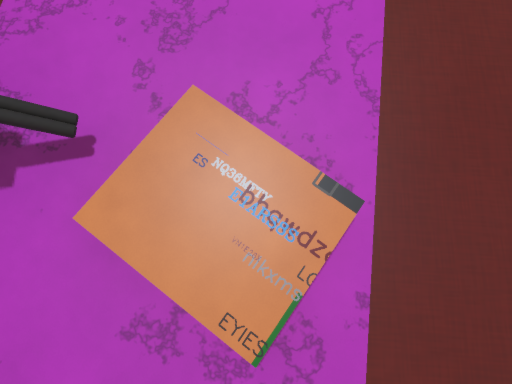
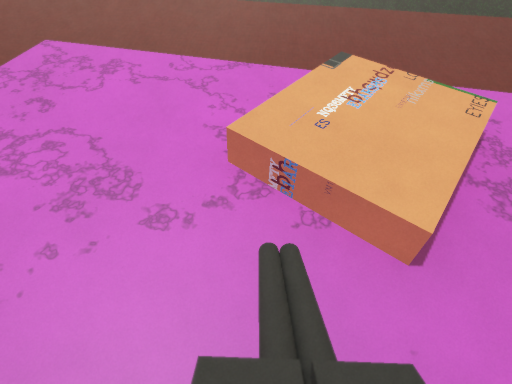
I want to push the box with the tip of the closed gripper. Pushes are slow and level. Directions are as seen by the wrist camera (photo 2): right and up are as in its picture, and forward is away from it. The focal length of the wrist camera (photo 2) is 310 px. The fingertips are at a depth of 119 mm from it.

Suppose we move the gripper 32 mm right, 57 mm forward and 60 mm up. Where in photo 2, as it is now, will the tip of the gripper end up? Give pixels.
[327, 128]

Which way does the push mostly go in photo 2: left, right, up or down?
up

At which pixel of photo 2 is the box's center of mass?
[366, 130]

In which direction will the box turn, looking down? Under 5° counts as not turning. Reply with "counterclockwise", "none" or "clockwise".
clockwise

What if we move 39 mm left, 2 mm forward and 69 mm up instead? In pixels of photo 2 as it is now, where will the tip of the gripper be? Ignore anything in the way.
[178, 75]

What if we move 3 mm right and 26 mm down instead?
[286, 320]
